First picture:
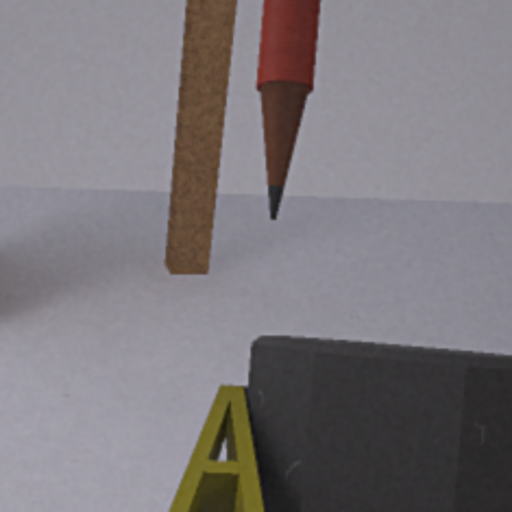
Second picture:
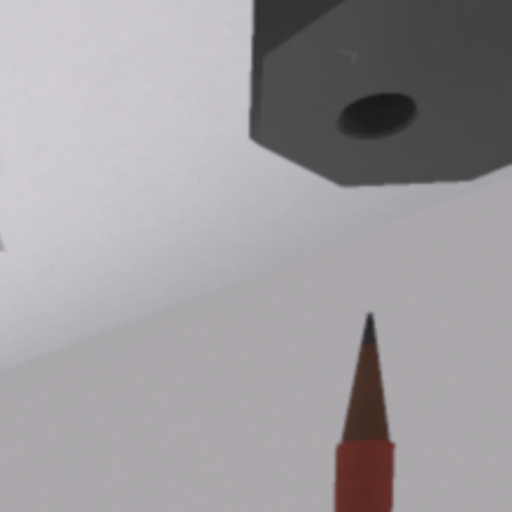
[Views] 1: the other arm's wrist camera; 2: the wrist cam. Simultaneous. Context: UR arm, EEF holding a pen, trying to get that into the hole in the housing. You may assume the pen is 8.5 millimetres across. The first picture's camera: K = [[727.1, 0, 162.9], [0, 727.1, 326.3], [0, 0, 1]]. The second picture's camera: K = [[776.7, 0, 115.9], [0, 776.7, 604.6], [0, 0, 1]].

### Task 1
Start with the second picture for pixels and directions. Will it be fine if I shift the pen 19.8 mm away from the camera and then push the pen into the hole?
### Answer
No. That move goes the wrong way. Shift the pen 19.8 mm toward the camera. Then slide it straight in.
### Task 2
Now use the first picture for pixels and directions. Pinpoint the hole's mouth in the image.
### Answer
(360, 343)
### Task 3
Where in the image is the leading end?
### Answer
(273, 219)
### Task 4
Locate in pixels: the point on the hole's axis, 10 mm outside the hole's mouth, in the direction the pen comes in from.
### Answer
(366, 282)
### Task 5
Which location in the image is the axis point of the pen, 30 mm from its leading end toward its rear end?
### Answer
(290, 18)
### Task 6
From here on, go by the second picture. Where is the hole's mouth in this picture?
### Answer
(377, 117)
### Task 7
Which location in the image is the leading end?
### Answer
(370, 313)
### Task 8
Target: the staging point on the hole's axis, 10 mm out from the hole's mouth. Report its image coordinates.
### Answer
(374, 199)
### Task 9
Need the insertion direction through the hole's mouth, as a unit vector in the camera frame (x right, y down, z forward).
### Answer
[0.03, -1.00, -0.04]
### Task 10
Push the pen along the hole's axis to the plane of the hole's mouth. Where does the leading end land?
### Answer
(374, 193)
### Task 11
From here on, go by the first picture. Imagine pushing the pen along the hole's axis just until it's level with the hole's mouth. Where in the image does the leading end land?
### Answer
(263, 335)
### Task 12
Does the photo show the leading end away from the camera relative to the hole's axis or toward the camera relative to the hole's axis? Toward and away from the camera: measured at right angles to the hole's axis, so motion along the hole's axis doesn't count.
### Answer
Toward
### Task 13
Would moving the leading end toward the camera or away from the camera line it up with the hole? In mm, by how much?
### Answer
Away, 12.8 mm
